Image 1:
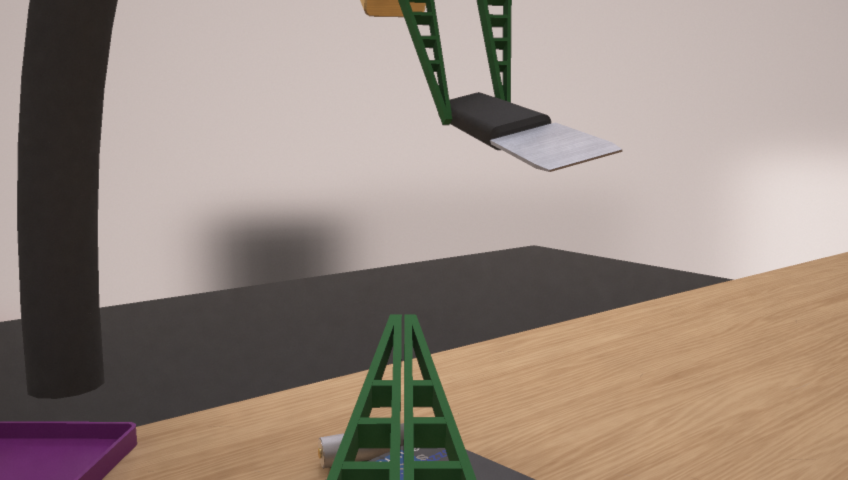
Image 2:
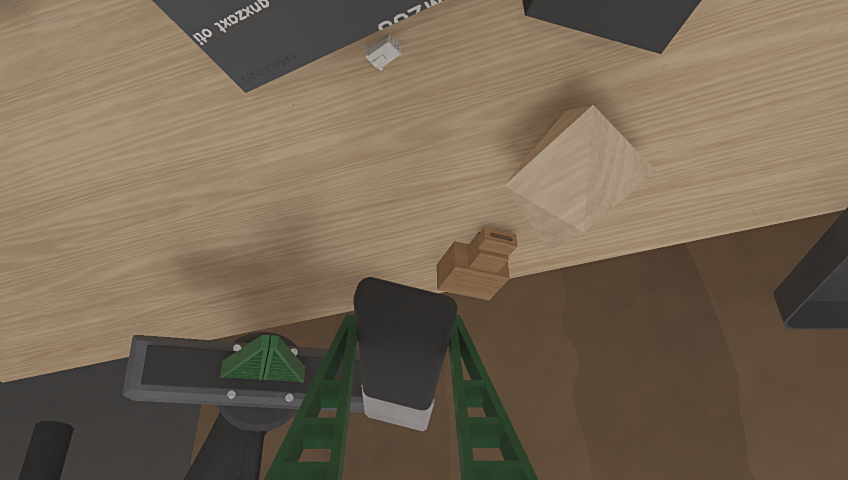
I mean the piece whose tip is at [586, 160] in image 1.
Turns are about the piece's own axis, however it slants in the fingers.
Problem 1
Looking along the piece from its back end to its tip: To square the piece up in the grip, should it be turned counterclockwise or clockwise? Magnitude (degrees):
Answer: 14.2° counterclockwise
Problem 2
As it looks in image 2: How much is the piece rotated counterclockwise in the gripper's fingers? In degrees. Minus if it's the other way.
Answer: -14.2
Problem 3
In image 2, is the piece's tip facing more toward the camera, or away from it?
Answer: Away
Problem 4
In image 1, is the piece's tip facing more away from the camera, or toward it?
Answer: Toward
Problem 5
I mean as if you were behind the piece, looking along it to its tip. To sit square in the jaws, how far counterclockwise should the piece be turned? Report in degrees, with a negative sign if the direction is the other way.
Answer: 14.2
